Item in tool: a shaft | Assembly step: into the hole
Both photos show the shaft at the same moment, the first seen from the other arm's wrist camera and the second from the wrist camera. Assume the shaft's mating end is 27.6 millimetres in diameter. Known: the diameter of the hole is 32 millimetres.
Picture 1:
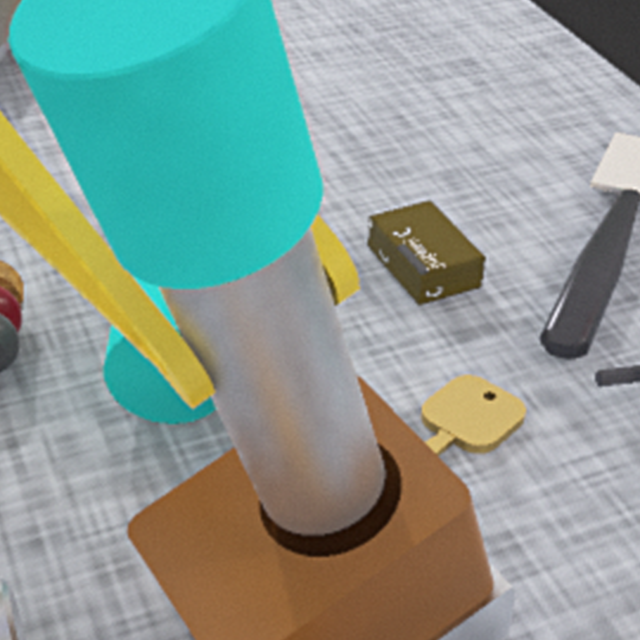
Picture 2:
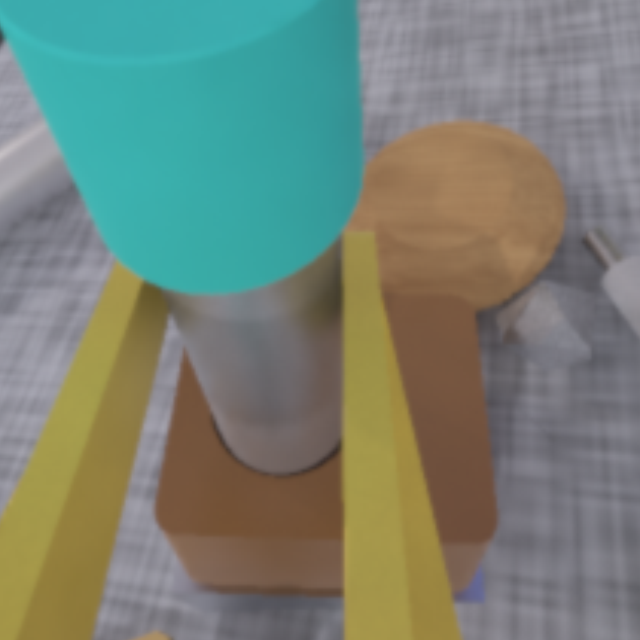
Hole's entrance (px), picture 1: (329, 493)
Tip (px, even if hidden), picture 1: (323, 484)
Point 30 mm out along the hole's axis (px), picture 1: (291, 409)
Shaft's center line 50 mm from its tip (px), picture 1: (261, 325)
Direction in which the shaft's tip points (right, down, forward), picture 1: [0.23, 0.56, 0.80]
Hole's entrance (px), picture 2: (286, 392)
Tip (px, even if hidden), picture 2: (285, 402)
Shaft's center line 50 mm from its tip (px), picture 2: (254, 276)
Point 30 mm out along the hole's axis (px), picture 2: (276, 323)
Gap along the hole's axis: 0.8 mm
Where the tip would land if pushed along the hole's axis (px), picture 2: (285, 404)
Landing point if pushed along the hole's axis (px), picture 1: (324, 486)
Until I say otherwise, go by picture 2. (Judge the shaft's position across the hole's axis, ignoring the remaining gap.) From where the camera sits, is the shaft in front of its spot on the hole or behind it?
in front
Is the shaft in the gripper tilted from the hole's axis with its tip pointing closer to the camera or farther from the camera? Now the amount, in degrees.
0°
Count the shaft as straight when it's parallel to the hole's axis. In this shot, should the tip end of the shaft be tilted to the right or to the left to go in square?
It should be tilted to the left.
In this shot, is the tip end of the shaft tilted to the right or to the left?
It's tilted to the right.
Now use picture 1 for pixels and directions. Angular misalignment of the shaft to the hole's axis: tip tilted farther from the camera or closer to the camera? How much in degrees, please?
Closer, 1°
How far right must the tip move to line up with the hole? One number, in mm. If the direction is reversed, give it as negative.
0.5
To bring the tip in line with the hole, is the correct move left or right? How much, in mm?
Right, 0.5 mm
